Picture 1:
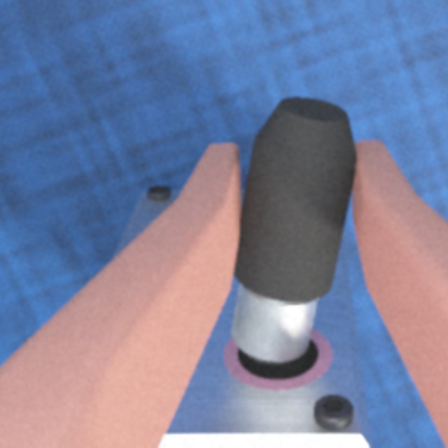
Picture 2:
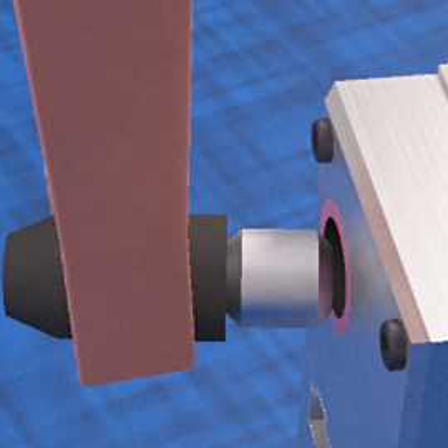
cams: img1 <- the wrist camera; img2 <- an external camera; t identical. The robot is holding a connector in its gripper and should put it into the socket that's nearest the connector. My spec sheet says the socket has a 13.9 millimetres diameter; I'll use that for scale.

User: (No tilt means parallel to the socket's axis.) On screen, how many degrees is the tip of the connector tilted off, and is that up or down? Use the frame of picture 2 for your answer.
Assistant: 6°, down

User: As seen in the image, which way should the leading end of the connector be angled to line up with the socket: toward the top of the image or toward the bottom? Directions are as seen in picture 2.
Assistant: top

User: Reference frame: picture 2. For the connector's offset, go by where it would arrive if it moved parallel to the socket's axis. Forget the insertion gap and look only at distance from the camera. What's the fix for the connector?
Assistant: Move it away from the camera.

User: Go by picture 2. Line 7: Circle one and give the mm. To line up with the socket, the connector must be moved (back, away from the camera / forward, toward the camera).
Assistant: Back, away from the camera, 0.9 mm

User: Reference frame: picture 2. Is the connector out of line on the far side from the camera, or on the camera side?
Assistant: On the camera side, 0.9 mm.

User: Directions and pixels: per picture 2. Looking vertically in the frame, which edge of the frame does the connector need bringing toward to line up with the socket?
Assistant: The top edge

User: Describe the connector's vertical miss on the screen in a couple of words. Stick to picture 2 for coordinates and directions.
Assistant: Too far down

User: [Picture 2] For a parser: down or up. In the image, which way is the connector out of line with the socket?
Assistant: down

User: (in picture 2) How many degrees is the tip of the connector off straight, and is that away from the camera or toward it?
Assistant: 8°, toward the camera

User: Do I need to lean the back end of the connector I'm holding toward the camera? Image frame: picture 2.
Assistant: Yes.

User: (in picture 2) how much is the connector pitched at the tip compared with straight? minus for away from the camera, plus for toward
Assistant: +8°
